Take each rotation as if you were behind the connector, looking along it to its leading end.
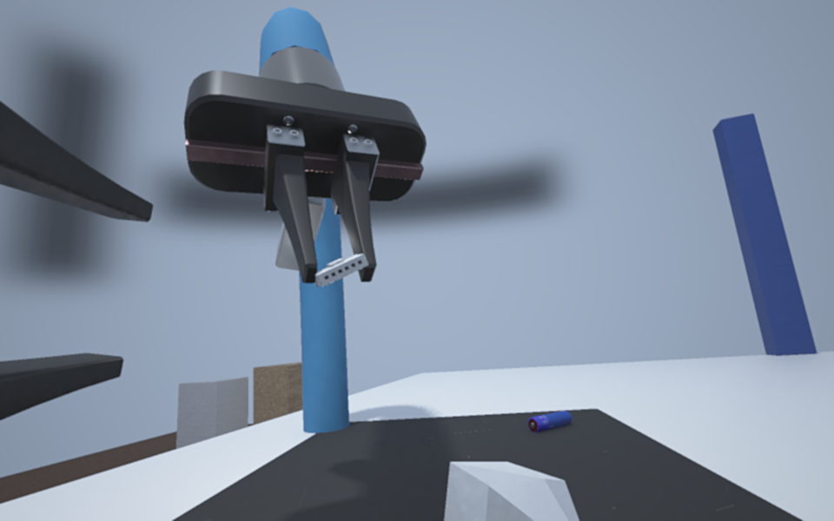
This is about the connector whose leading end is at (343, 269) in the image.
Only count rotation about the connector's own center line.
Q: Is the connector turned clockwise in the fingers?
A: Yes
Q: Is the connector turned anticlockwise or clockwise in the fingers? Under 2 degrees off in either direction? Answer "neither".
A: Clockwise
